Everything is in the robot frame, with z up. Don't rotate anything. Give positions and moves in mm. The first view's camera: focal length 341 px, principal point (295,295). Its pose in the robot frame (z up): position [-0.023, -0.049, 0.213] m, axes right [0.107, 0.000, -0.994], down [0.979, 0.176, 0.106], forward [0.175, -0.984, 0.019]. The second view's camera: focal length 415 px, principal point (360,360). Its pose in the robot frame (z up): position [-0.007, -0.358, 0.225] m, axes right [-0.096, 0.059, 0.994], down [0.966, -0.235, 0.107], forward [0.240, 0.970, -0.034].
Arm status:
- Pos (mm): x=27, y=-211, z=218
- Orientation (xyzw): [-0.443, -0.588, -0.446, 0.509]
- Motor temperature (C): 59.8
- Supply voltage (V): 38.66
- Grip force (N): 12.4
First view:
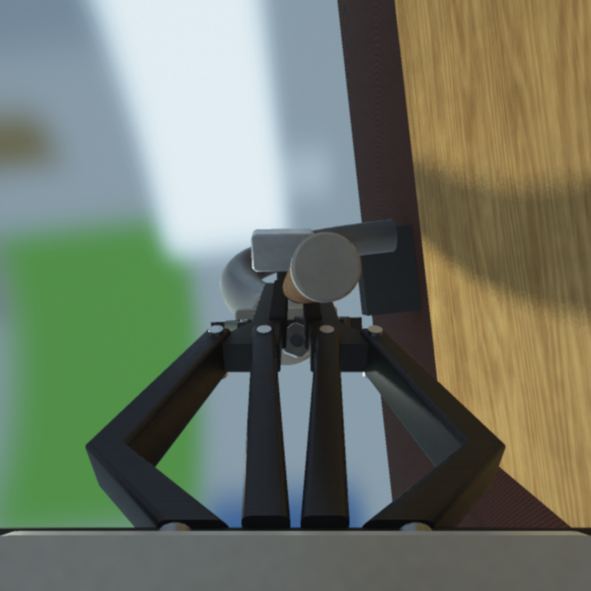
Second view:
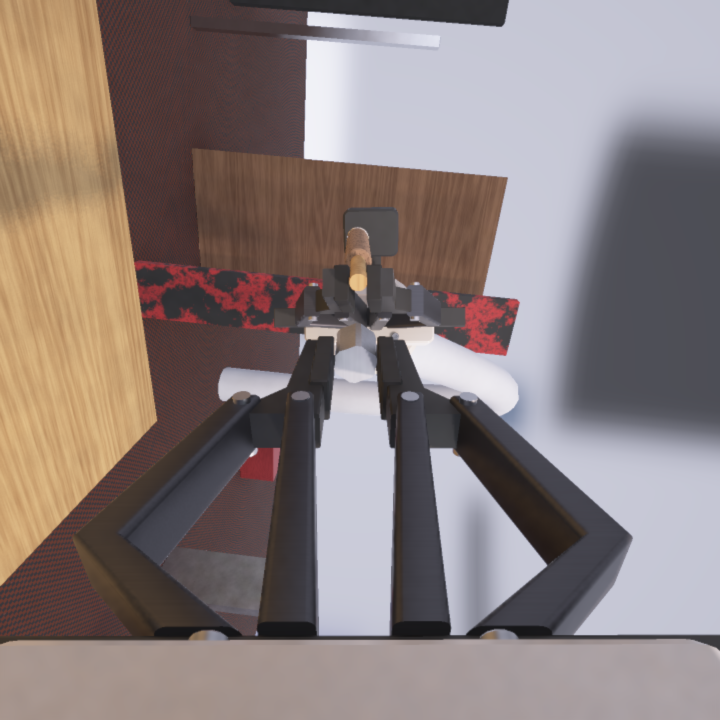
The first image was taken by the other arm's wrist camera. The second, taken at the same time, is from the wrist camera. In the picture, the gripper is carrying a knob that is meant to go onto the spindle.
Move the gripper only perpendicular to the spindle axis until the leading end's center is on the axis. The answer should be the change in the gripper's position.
x=-22, y=-5, z=-1
